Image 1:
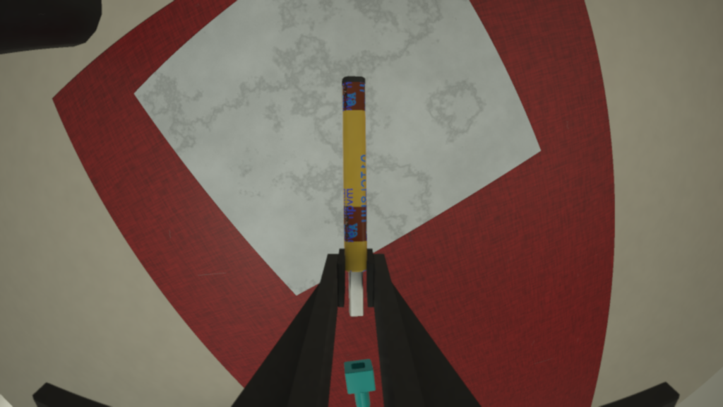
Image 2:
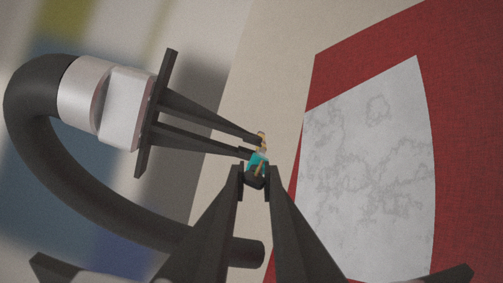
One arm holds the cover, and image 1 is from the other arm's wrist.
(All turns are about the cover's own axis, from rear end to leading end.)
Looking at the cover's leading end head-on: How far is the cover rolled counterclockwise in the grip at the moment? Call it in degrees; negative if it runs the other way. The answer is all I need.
23
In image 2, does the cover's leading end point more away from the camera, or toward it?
Away
